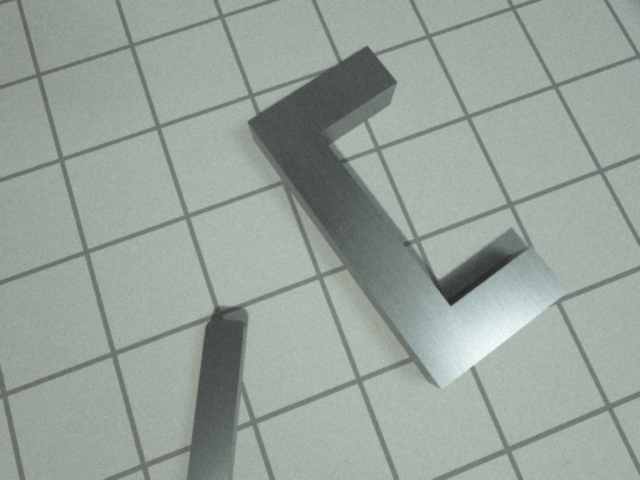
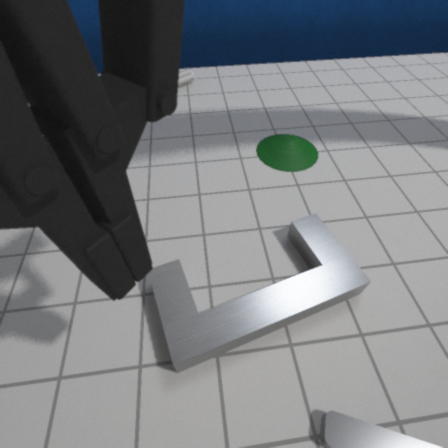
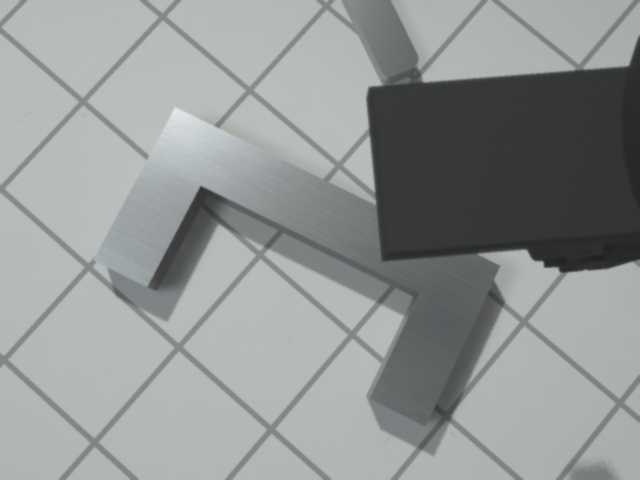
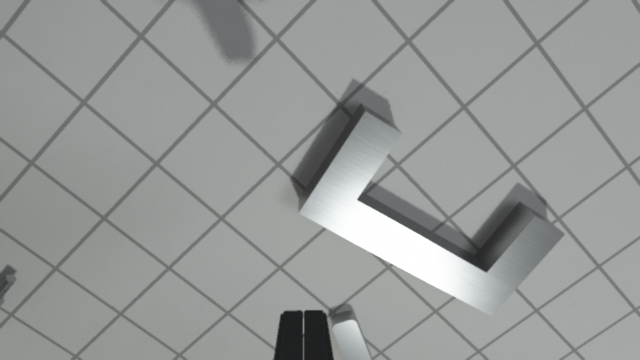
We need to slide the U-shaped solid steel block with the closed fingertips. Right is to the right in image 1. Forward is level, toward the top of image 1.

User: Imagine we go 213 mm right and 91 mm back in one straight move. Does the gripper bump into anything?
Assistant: No.
